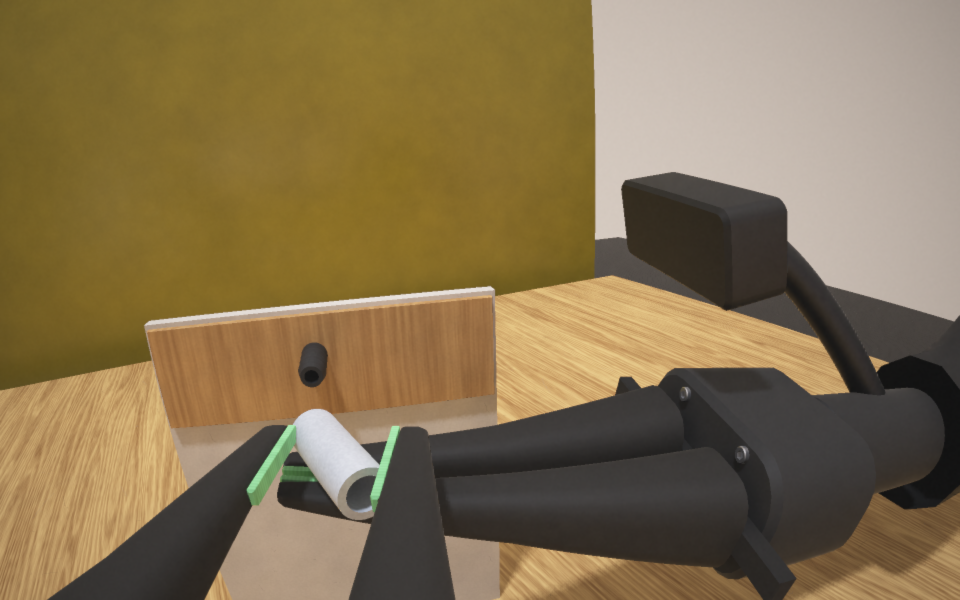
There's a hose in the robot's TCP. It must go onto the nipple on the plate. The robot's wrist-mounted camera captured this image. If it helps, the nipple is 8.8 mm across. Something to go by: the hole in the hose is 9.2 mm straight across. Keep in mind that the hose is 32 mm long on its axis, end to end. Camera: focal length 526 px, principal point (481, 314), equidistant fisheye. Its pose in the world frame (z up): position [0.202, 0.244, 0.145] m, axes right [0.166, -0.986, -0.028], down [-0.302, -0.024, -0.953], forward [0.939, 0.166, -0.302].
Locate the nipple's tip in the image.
(311, 376)
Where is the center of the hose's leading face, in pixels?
(314, 431)
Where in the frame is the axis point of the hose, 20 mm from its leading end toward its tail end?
(343, 468)
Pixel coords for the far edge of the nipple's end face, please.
(310, 387)
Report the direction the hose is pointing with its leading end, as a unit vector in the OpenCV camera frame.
[-0.59, -0.24, 0.77]
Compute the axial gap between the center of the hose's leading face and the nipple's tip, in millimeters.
24 mm
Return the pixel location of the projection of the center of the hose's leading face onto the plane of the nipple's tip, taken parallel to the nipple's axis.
(317, 392)
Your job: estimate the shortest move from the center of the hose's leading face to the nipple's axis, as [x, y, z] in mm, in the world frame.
[-0.4, 1.0, 5.3]
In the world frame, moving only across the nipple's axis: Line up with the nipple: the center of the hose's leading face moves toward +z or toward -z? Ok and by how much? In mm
+z, 5 mm
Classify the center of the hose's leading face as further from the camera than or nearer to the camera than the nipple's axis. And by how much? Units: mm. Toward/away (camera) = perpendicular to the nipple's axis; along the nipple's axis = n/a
further, 5 mm
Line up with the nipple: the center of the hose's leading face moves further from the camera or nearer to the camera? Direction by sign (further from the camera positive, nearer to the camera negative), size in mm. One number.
-5
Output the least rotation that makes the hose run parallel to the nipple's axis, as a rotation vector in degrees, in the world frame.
[0, 1, -22]
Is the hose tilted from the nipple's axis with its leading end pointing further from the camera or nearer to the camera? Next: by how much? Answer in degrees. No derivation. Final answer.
further, 5°
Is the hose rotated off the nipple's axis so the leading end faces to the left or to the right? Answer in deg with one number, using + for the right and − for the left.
-22
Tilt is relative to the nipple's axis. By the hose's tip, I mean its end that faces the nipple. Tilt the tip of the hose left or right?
Right
